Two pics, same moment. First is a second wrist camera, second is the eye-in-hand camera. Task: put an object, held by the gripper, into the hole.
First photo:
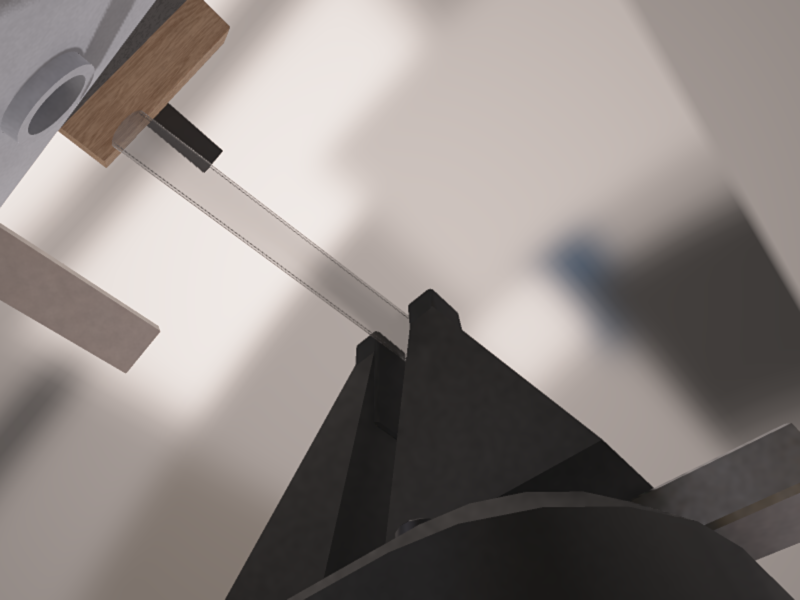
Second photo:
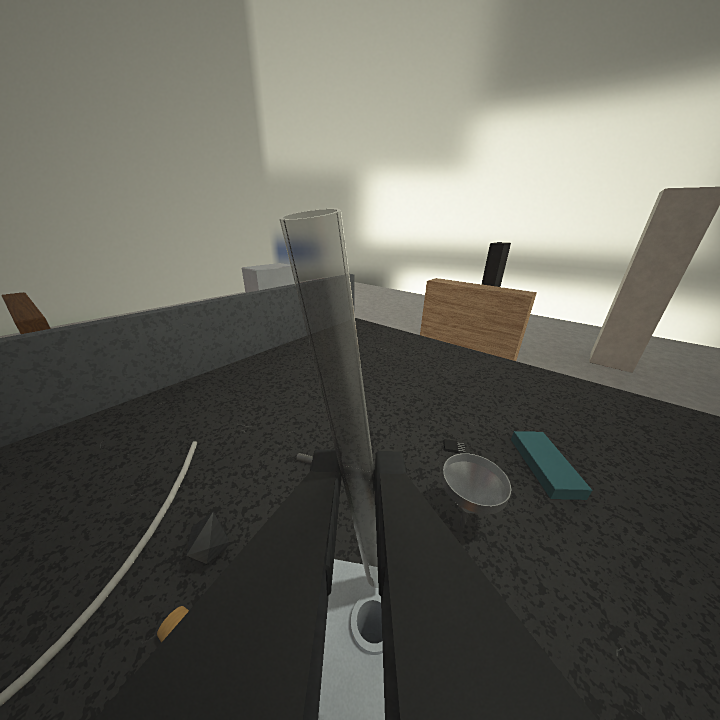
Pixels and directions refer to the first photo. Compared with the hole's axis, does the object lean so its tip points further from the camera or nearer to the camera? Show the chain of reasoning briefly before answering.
If it were straight, the object would be seen about 82° from end-on
It's seen about 71° from end-on
Its tail end leans 82 - 71 = 11° nearer to the camera, so its tip points further from the camera
Answer: Further
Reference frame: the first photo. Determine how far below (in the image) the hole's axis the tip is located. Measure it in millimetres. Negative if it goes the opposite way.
-4.7
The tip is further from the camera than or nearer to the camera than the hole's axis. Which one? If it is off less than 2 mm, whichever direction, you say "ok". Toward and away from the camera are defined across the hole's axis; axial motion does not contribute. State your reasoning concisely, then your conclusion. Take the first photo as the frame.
The first photo: tip at (128, 129), hole at (57, 105)
The second photo: tip at (376, 574), hole at (373, 620)
Let g be the gap along the axis, d the offset away from the first photo's camera, and s the offset downward in the first photo
s ≈ -4.7 mm
In the first photo it looks 10.7 mm out along the axis: 0.97 g + 0.23 d + 0.01 s = 10.7
In the second photo it looks 14.4 mm out along the axis: 0.36 g + 0.87 d - 0.33 s = 14.4
Solving: g = 8.4 mm, d = 11.3 mm
Answer: Further
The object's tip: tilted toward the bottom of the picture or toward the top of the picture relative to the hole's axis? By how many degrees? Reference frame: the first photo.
2° down
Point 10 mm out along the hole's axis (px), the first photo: (111, 147)
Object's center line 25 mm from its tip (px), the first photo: (234, 208)
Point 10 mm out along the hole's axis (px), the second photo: (374, 608)
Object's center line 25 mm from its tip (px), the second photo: (372, 548)
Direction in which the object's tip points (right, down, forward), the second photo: [0.11, 0.82, 0.56]
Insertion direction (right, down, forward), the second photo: [-0.02, 0.89, 0.45]
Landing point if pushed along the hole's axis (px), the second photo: (375, 585)
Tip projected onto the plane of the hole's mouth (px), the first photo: (88, 96)
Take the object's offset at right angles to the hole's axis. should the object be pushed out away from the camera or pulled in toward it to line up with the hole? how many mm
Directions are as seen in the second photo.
pulled in toward the camera, 12.2 mm
